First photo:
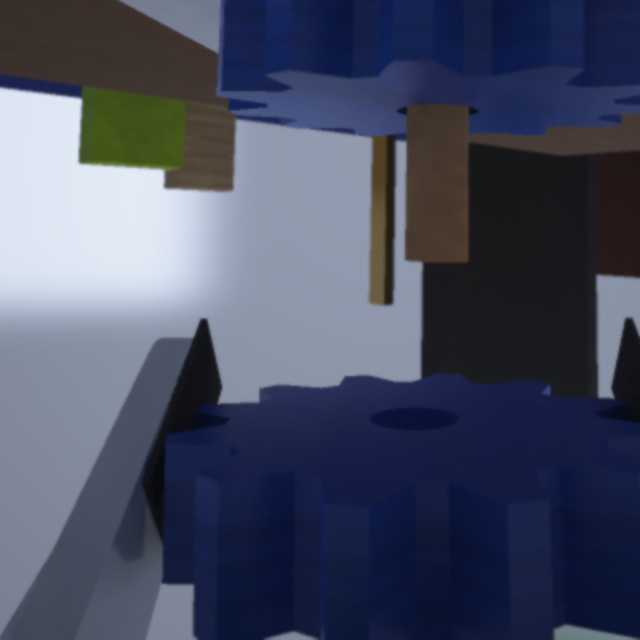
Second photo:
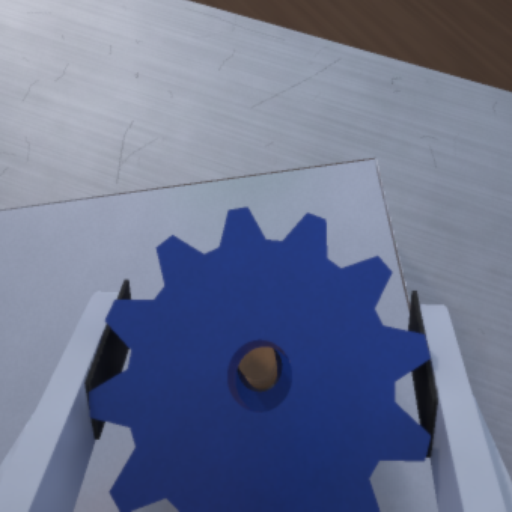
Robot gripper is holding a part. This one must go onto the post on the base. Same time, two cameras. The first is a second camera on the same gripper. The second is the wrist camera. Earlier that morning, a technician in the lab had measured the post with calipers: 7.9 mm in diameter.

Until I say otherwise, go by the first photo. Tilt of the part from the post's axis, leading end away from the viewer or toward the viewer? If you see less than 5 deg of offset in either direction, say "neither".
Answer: neither
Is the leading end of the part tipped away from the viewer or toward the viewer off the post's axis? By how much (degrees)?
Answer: 2 deg away
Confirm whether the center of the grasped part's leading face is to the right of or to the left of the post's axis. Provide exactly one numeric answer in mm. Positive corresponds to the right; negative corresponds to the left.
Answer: -2
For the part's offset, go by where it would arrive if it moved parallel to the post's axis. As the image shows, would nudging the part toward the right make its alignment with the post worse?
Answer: No
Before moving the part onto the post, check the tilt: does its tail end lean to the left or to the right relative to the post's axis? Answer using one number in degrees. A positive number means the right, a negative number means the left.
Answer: 2
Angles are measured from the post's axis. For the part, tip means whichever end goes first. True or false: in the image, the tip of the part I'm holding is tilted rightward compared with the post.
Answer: False
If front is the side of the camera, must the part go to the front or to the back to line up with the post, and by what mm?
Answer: To the back, 5 mm.
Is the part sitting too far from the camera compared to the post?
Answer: No
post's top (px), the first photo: (436, 260)
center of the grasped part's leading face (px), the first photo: (414, 418)
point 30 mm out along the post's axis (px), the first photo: (433, 510)
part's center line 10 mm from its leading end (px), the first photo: (415, 509)
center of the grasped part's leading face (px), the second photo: (264, 378)
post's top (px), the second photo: (256, 358)
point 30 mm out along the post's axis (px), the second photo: (248, 339)
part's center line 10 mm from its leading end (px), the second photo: (261, 376)
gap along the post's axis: 18 mm
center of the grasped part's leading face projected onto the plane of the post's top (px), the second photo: (267, 385)
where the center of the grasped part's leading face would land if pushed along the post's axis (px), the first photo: (416, 262)
